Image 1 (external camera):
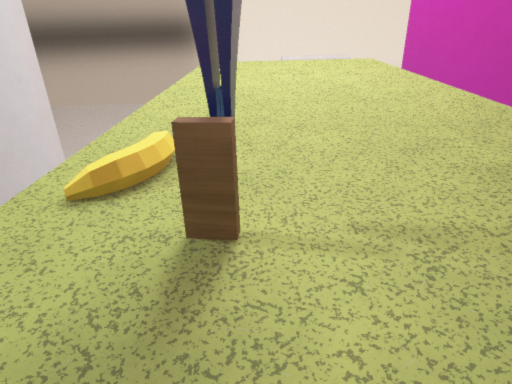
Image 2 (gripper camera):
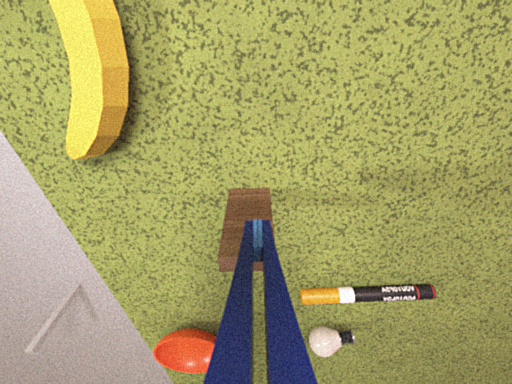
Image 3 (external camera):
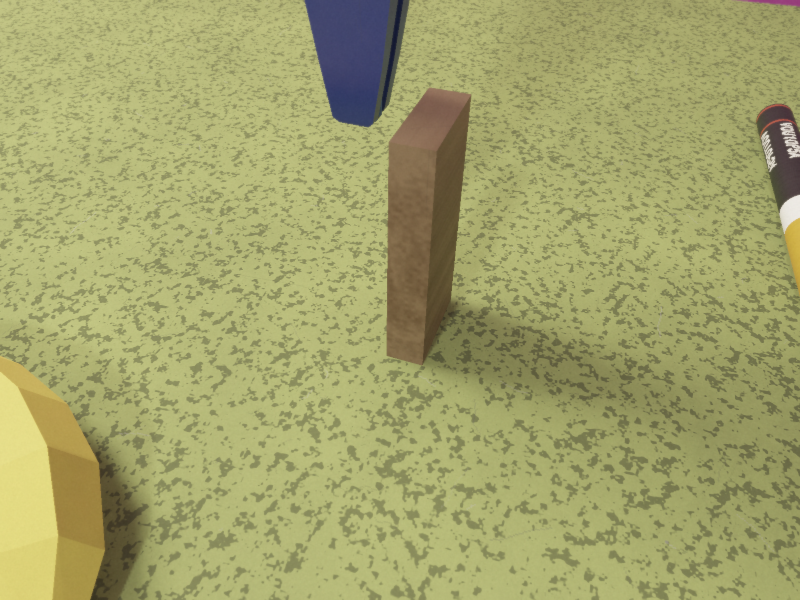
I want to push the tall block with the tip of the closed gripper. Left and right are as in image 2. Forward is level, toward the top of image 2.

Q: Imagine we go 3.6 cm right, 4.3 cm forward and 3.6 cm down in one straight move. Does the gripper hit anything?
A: No.
